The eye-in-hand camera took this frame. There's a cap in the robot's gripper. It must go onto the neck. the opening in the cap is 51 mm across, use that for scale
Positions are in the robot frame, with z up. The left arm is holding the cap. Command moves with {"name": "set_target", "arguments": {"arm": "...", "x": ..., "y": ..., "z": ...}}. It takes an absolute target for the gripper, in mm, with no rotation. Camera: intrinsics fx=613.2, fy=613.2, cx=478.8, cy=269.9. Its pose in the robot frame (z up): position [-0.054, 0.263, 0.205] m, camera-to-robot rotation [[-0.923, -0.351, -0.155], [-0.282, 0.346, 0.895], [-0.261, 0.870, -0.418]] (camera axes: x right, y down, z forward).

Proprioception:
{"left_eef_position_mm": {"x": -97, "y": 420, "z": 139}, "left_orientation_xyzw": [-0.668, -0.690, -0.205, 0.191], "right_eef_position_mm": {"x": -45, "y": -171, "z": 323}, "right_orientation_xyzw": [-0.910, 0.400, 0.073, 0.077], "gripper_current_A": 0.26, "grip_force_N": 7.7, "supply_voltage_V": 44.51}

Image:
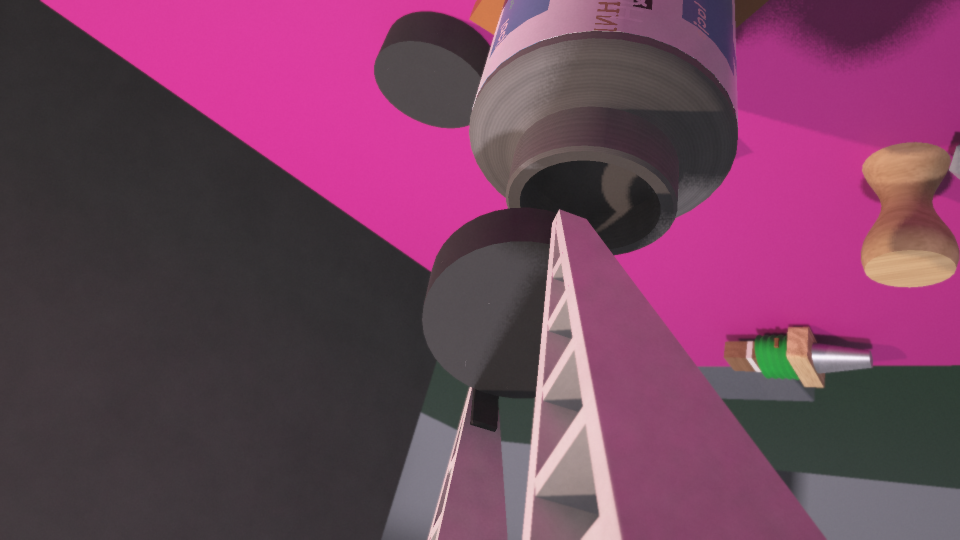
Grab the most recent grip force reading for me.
7.7 N
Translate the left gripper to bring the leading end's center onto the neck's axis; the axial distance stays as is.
{"name": "set_target", "arguments": {"arm": "left", "x": -106, "y": 399, "z": 136}}
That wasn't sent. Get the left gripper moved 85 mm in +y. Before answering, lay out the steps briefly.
Now at {"x": -97, "y": 420, "z": 139}
Move by {"x": 0, "y": 85, "z": 0}
x: -97 + 0 = -97
y: 420 + 85 = 505
z: 139 + 0 = 139
Answer: {"name": "set_target", "arguments": {"arm": "left", "x": -97, "y": 505, "z": 139}}
